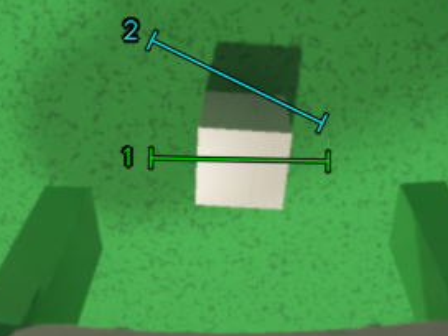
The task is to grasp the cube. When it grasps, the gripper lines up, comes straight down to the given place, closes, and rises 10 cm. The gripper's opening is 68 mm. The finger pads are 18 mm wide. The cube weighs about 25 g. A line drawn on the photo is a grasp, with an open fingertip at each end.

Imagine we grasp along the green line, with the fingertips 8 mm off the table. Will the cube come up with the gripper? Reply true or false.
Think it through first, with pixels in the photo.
Open fingertips: (151, 157) and (328, 161)
Way in: clear.
The fingers overlap it by 22 mm from their tips.
Width at the pads: 30 mm
Once gripped, the pads press on it head-on.
Weight: about 25 g
Center of mass: (242, 148), 11 mm horizontally from the middle of where it's gripped
The pads can hold that.
Answer: true
